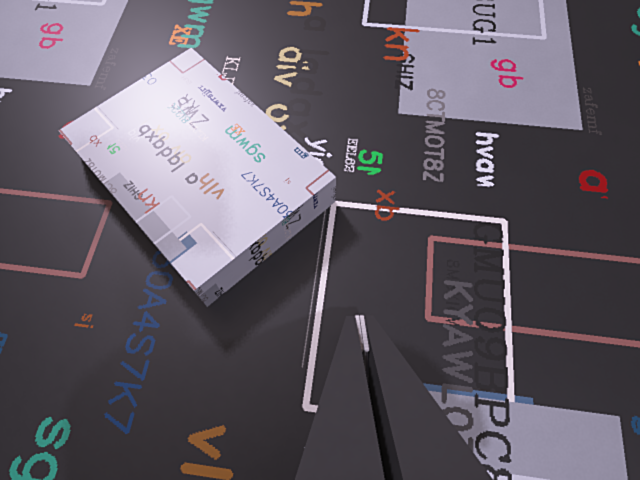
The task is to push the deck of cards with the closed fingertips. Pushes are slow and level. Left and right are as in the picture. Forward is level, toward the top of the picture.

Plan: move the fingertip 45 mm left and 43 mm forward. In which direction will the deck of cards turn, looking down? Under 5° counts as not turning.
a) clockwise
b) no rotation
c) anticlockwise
b

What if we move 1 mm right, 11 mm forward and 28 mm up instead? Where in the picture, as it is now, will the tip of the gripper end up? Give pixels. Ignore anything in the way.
(367, 267)
